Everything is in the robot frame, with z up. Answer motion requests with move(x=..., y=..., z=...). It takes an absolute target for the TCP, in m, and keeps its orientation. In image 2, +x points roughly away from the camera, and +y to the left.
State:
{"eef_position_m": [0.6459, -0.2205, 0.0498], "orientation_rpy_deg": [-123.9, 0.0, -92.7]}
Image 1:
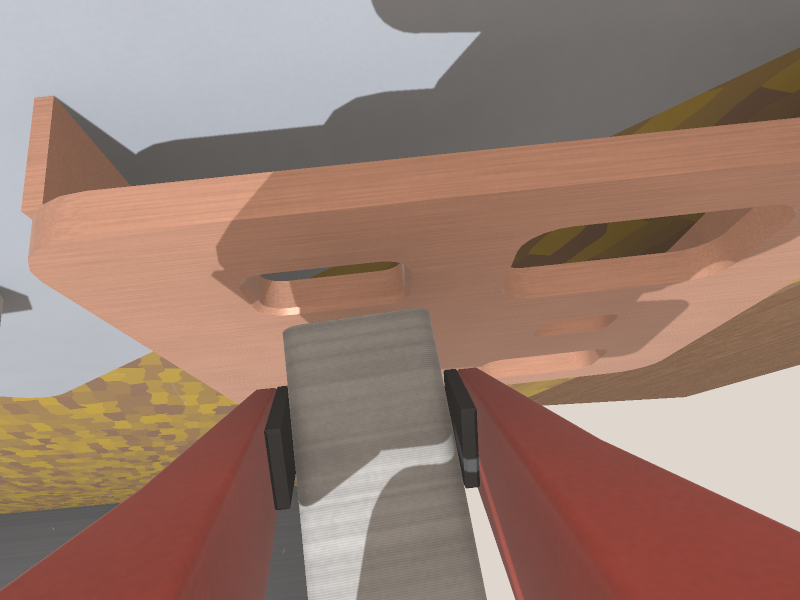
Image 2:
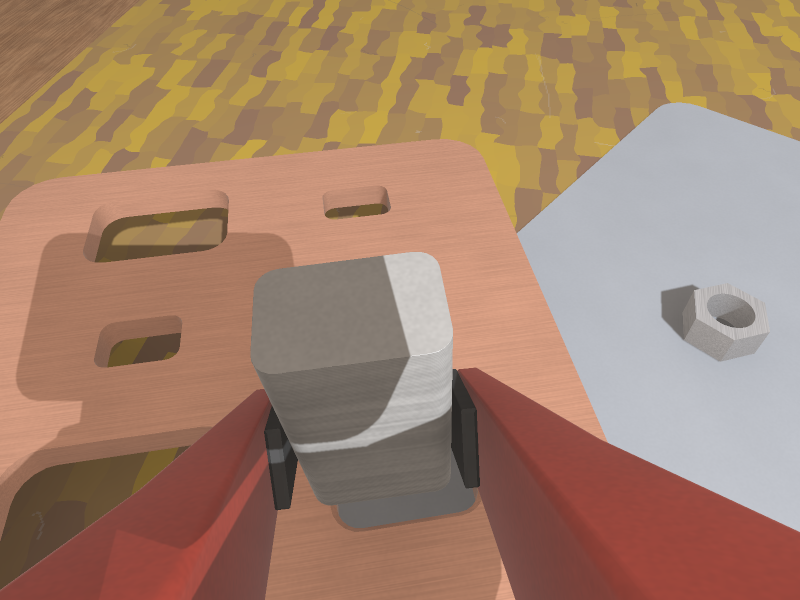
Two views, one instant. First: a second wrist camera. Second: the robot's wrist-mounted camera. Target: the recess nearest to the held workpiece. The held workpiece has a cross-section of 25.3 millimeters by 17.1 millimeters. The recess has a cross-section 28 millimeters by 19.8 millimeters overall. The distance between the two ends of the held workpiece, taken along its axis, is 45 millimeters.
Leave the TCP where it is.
move(x=0.6459, y=-0.2205, z=0.0498)
